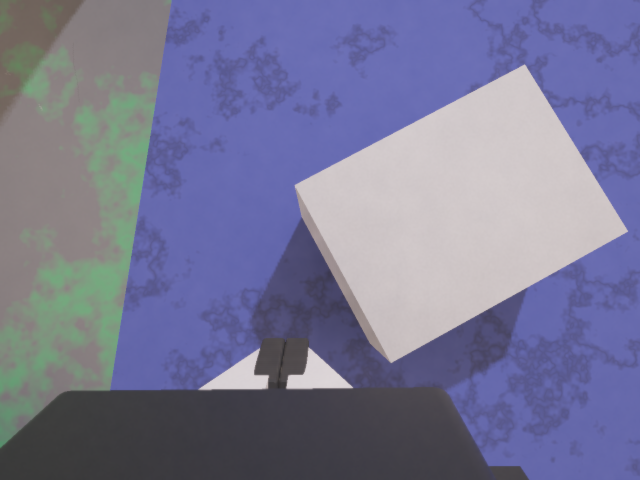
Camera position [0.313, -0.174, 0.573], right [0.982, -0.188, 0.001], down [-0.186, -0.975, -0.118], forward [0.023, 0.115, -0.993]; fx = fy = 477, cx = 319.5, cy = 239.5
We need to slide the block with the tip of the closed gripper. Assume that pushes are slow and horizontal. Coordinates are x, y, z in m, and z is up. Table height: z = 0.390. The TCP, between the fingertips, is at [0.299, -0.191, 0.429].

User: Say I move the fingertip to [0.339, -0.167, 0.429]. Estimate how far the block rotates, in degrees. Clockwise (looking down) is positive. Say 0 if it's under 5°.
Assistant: 0

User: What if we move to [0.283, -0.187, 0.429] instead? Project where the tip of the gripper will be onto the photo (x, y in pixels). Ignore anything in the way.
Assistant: [229, 357]

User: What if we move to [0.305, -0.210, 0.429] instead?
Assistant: [317, 425]

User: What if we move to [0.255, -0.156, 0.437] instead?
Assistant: [108, 272]

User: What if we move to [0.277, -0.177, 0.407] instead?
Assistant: [219, 323]

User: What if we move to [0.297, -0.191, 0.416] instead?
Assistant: [282, 356]

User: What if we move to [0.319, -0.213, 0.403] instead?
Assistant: [357, 406]
